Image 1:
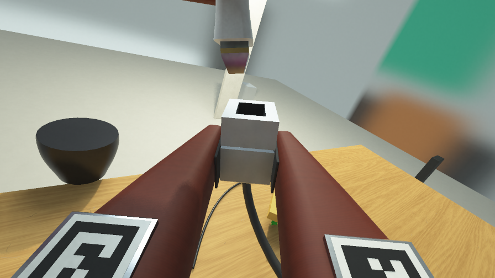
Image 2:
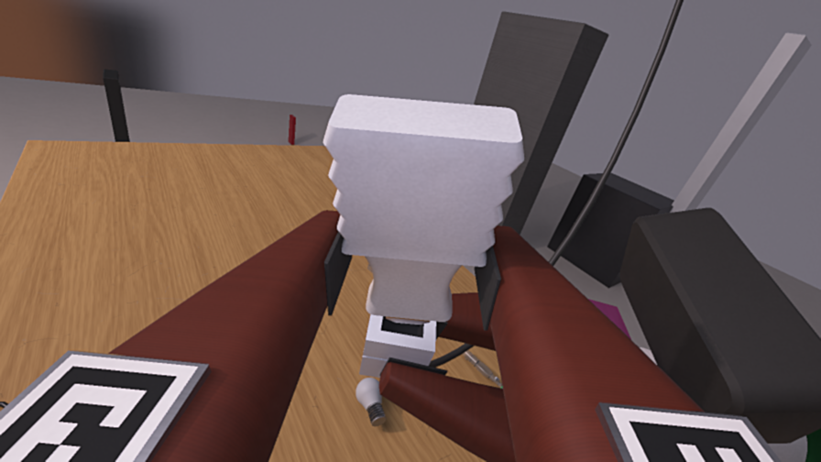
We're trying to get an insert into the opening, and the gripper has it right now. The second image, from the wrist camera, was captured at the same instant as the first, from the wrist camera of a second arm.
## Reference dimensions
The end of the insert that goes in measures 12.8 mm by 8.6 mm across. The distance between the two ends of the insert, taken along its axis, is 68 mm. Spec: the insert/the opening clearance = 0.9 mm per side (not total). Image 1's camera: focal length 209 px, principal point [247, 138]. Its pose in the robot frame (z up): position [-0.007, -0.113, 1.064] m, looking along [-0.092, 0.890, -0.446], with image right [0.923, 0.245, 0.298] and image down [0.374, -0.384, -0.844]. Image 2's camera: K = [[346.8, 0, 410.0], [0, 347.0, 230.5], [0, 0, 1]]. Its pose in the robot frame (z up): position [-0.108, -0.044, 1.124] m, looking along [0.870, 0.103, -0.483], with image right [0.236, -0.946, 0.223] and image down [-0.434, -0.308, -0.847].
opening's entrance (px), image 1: [251, 108]
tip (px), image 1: [236, 73]
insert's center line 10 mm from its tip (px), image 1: [235, 42]
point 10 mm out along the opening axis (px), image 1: [253, 81]
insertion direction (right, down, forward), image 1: [-0.08, 0.90, 0.43]
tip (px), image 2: [408, 316]
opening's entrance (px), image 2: [403, 321]
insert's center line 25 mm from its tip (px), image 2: [412, 269]
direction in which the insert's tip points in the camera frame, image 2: [-0.05, 0.67, 0.74]
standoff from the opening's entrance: 12.2 mm
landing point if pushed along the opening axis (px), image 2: [401, 336]
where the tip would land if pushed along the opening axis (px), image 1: [235, 107]
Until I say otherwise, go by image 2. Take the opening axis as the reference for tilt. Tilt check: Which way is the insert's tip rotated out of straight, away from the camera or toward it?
The tip is rotated 7.2° away from the camera.
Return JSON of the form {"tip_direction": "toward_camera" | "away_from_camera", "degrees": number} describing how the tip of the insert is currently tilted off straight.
{"tip_direction": "away_from_camera", "degrees": 7.2}
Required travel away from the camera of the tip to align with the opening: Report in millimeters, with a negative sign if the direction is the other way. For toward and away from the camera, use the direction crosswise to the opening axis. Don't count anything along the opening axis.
6.0
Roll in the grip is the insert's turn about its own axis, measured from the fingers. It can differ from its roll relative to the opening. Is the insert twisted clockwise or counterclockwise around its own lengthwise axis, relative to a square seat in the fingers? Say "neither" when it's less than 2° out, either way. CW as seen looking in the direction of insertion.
neither
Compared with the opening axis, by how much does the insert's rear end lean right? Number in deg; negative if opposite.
-6.3
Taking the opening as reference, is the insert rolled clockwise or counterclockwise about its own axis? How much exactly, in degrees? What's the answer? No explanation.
0.8° counterclockwise
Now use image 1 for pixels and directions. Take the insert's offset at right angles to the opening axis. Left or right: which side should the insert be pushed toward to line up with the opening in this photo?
right
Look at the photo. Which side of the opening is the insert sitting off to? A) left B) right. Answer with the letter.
A
